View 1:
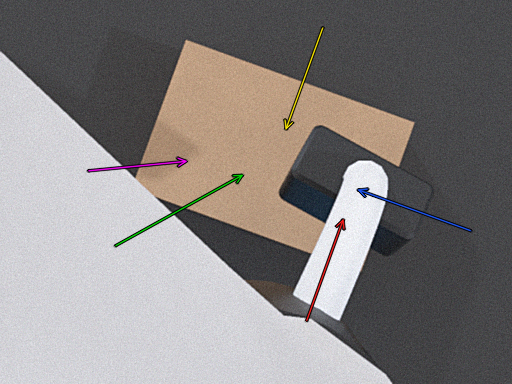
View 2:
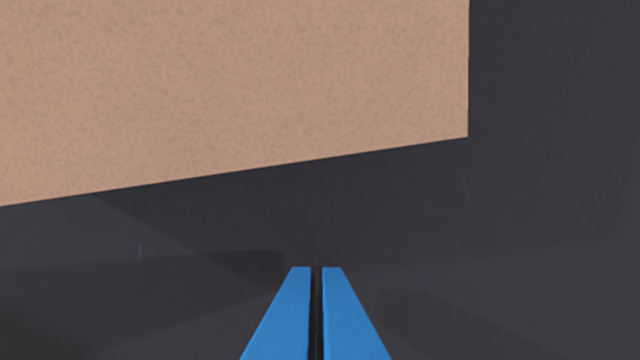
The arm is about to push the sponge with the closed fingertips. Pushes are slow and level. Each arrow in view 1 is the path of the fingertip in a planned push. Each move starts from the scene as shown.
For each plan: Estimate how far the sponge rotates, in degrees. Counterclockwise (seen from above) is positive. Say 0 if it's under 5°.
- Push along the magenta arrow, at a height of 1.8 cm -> 0
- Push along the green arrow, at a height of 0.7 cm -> -9
